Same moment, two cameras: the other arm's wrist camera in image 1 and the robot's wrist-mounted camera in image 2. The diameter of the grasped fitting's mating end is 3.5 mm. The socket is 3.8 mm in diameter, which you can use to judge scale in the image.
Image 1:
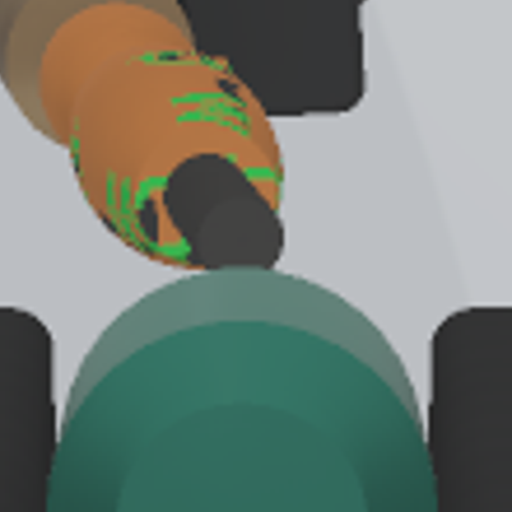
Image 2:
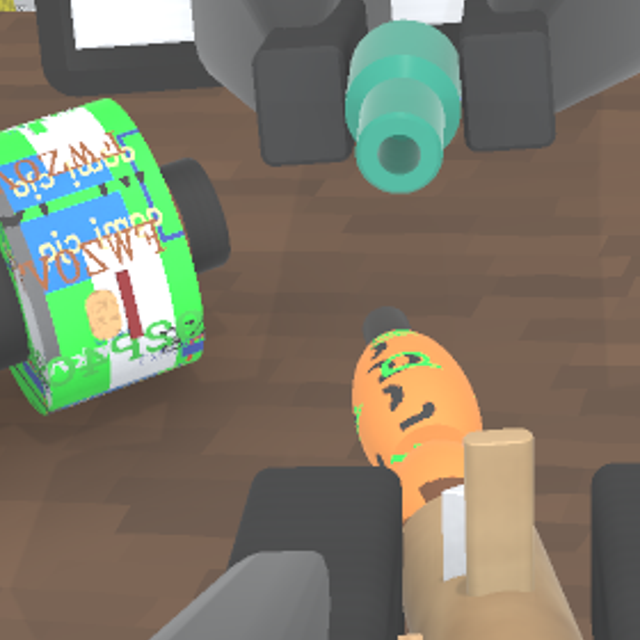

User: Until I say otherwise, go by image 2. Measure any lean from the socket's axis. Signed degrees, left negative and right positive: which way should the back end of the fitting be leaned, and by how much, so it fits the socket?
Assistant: -8°
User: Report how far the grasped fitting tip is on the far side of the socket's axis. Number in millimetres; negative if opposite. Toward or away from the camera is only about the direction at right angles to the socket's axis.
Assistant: 0.1
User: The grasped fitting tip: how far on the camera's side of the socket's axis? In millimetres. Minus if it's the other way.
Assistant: -0.1
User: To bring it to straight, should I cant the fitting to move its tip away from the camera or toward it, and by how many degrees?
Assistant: Tip toward the camera, 6°
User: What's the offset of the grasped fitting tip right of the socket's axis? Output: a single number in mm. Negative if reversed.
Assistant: 0.1
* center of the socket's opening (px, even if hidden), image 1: (242, 385)
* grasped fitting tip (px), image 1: (240, 240)
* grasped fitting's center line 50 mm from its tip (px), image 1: (76, 28)
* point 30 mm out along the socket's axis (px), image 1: (242, 258)
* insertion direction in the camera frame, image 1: [0.00, 0.09, -1.00]
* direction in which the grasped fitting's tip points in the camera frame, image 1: [0.16, 0.17, -0.97]
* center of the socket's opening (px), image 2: (399, 154)
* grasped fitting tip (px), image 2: (385, 327)
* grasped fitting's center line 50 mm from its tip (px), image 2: (490, 625)
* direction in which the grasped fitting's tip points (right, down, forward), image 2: [-0.19, -0.30, 0.93]
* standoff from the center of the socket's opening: 36.0 mm
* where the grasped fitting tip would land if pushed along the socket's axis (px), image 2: (399, 155)
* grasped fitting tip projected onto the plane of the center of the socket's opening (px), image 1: (239, 388)
